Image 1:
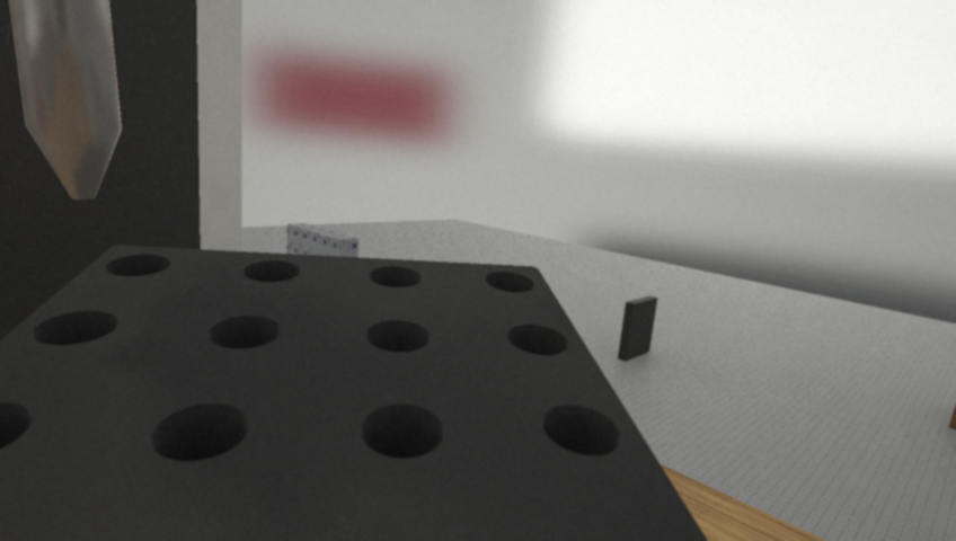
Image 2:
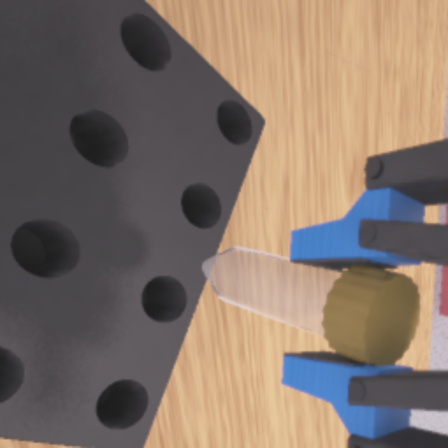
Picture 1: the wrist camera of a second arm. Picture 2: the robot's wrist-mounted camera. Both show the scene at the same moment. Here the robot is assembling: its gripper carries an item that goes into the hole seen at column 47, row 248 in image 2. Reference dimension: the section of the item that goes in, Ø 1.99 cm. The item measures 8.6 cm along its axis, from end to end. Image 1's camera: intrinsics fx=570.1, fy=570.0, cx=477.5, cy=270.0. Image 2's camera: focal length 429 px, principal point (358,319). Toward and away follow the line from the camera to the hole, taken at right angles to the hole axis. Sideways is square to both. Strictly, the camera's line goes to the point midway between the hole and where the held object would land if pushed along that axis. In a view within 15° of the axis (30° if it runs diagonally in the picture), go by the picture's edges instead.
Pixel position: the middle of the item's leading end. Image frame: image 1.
(83,198)
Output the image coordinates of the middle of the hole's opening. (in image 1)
(245,331)
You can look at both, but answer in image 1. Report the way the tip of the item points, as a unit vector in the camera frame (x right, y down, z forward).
[-0.04, 0.97, 0.23]
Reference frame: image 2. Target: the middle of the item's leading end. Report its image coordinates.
(207,266)
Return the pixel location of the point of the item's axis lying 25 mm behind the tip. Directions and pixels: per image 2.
(248,278)
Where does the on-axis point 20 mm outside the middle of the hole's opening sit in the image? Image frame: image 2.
(68,246)
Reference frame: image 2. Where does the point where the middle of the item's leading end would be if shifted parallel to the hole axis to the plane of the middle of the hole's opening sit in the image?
(148,267)
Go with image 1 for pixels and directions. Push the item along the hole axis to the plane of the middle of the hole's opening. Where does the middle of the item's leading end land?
(106,344)
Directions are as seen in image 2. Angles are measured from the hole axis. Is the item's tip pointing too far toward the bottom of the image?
No
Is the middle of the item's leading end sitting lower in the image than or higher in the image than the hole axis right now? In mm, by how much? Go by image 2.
lower, 9 mm
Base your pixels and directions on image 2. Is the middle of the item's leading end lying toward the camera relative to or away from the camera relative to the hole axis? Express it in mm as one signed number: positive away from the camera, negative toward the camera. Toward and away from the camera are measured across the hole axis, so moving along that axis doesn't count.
+36
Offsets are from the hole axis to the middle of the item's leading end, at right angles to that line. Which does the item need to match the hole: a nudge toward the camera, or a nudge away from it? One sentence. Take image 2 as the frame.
It needs a nudge toward the camera.
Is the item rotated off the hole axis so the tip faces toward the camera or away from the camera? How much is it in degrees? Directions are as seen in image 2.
away, 2.6 deg
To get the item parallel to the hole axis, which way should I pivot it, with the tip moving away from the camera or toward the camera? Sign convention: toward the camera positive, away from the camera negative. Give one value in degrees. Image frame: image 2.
+2.6
